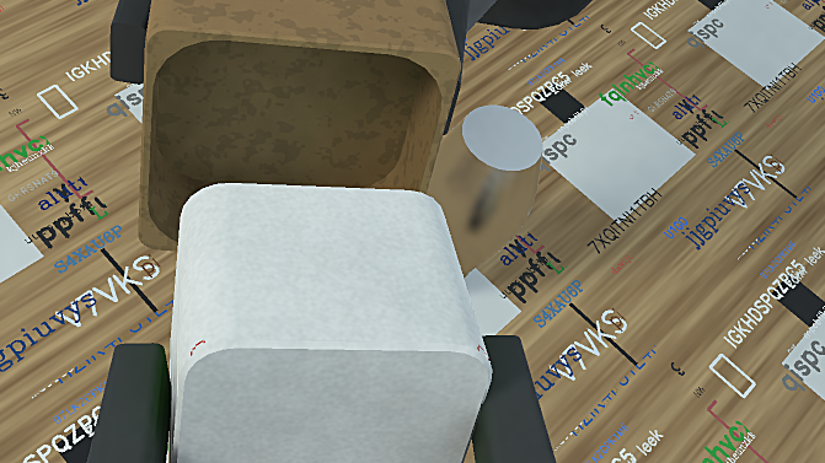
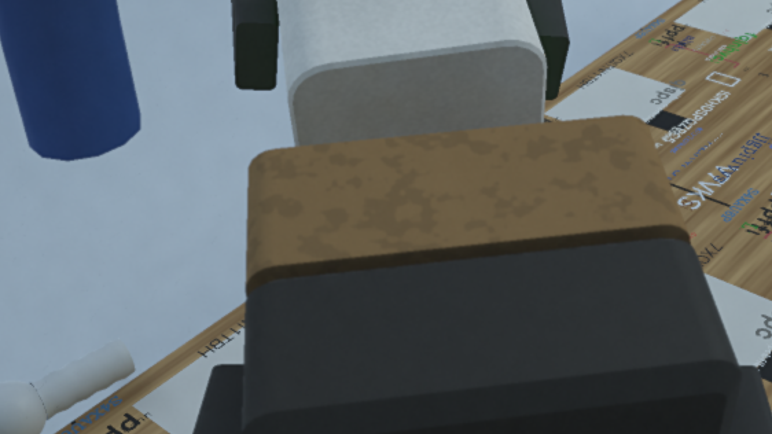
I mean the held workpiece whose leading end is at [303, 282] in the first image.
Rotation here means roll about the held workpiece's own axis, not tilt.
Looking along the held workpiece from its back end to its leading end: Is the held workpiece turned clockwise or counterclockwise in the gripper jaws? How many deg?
9° clockwise

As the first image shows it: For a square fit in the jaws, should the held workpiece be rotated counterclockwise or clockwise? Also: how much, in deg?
9° counterclockwise

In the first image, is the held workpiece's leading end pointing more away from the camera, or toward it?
Away
